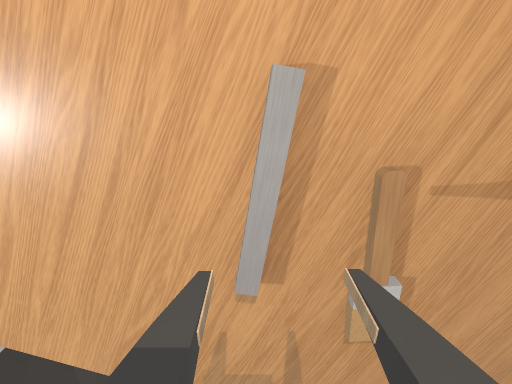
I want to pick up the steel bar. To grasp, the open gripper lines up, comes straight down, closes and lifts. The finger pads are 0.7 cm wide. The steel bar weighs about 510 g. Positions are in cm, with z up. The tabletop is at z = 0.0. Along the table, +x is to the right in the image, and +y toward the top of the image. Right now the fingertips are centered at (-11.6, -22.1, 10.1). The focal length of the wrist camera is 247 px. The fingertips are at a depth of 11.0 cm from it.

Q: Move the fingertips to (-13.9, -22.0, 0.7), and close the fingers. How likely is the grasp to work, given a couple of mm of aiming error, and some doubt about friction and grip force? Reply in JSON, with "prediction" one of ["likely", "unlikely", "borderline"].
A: {"prediction": "borderline"}

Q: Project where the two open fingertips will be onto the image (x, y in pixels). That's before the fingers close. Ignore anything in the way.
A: (202, 195) and (274, 194)

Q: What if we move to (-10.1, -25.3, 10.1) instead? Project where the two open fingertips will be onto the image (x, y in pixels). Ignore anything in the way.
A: (247, 328) and (365, 326)

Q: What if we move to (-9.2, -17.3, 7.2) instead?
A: (266, 154) and (386, 153)
